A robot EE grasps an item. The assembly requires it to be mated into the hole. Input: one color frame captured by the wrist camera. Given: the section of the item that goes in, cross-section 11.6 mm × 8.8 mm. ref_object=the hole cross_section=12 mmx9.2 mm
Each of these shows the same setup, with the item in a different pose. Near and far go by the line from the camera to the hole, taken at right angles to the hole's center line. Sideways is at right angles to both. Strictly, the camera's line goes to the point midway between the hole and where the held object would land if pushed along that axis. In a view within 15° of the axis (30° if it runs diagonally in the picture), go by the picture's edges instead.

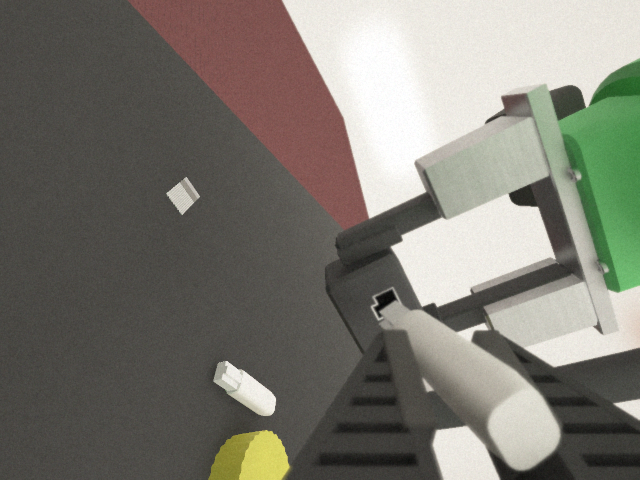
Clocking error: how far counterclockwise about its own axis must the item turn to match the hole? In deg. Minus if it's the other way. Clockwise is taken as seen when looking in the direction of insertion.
-4
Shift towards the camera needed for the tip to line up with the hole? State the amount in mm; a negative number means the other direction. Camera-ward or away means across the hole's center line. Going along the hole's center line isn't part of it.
0.0
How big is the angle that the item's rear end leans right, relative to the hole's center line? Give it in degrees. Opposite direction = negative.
+13
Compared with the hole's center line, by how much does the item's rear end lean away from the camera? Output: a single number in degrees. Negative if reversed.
-9
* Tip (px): (396, 319)
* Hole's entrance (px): (390, 306)

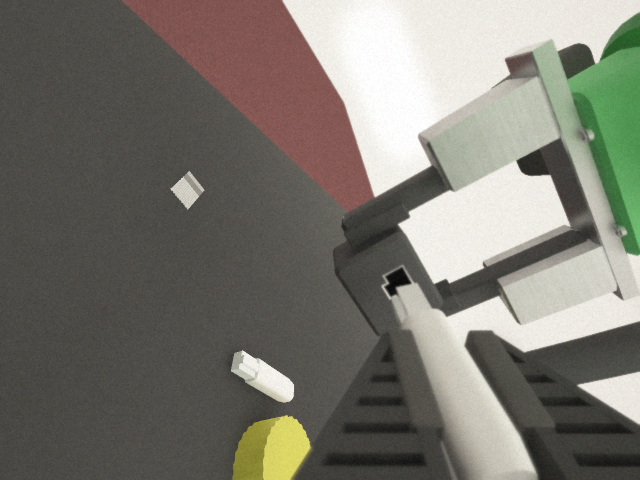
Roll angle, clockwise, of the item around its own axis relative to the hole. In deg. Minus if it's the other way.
+18
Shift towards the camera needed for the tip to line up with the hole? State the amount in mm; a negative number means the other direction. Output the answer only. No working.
-0.1
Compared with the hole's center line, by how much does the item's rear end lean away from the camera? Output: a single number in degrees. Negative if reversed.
+6
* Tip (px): (408, 299)
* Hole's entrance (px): (401, 284)

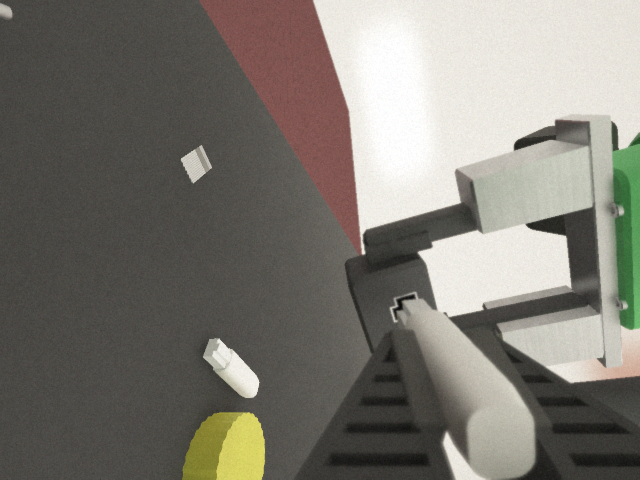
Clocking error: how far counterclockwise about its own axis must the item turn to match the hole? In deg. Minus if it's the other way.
+11
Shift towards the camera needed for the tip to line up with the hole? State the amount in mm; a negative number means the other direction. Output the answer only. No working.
-2.7
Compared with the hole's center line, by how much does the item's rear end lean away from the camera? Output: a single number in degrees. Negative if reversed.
-11
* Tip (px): (413, 316)
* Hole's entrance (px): (409, 310)

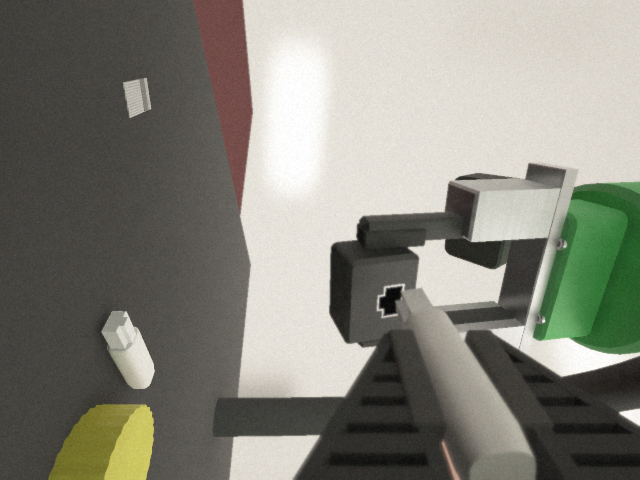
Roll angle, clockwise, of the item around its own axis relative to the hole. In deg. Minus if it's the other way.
-11
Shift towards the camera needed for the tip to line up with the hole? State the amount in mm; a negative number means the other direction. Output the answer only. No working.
-4.4
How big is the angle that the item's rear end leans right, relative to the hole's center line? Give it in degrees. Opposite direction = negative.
-11
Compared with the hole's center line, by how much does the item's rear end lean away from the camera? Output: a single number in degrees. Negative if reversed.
-12
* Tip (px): (412, 304)
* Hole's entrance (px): (392, 300)

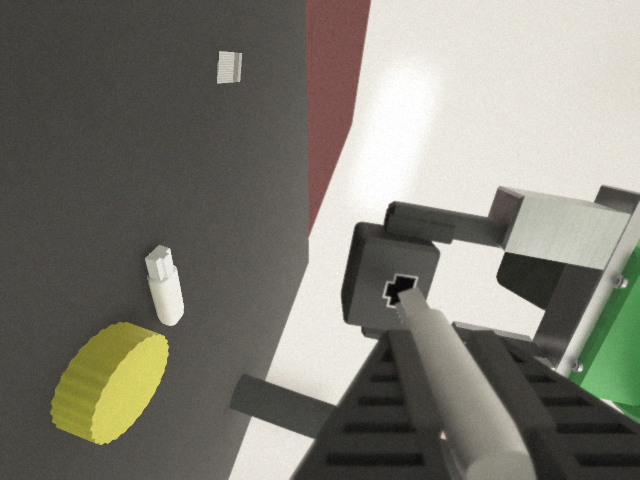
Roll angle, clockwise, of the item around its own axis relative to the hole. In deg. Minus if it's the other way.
-32
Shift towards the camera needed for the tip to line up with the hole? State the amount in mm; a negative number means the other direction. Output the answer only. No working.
+1.2
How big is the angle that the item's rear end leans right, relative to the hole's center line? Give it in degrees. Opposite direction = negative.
0
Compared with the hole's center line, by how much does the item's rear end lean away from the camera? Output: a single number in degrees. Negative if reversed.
0
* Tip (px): (412, 304)
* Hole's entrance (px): (402, 291)

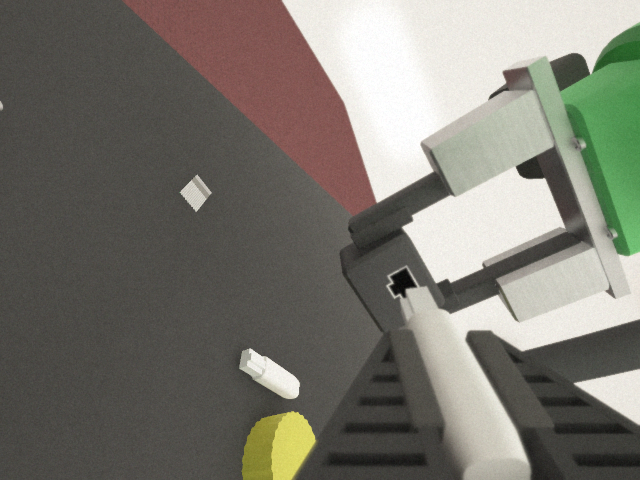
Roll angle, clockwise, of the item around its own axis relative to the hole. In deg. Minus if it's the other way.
+22
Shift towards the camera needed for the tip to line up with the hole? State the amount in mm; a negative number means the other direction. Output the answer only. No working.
-1.4
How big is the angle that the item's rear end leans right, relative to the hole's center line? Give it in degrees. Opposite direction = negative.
-3
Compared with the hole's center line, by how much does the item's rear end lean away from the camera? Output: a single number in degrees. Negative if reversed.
0
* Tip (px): (417, 302)
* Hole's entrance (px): (405, 284)

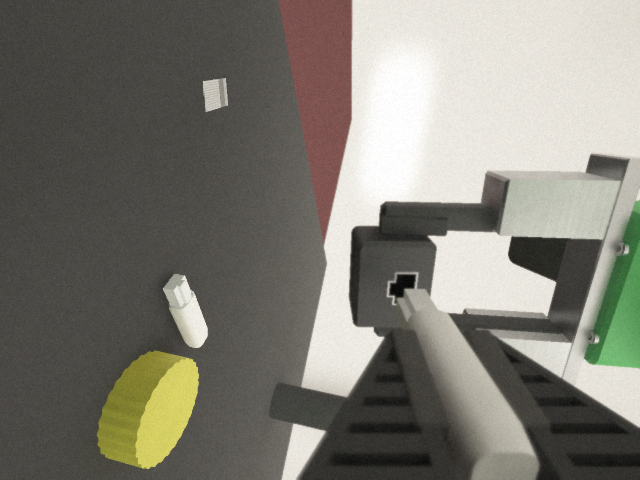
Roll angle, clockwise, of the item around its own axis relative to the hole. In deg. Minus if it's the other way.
0
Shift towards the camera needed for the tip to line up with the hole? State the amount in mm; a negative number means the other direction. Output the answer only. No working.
0.0
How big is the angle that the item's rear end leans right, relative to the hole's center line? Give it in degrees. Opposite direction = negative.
0
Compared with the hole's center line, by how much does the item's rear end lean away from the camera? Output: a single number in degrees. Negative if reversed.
0
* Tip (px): (412, 304)
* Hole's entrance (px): (405, 289)

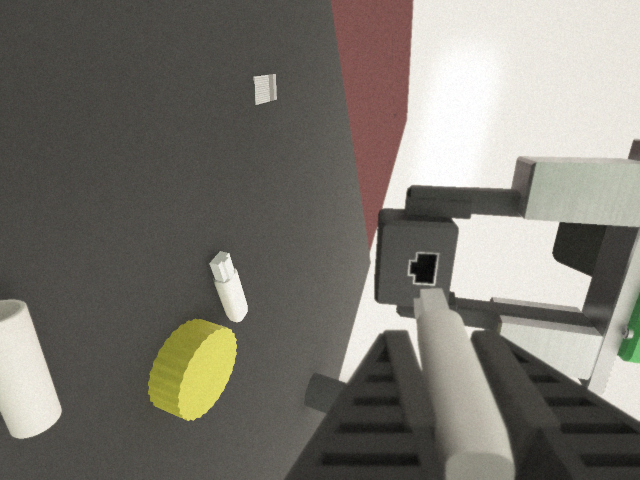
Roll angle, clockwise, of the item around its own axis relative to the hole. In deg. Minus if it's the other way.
-8
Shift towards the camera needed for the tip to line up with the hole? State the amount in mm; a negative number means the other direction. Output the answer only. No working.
+4.4
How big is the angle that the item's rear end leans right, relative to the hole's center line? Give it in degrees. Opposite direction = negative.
-1
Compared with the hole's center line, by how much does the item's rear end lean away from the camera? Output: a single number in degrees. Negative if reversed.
+1
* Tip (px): (431, 304)
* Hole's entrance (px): (425, 268)
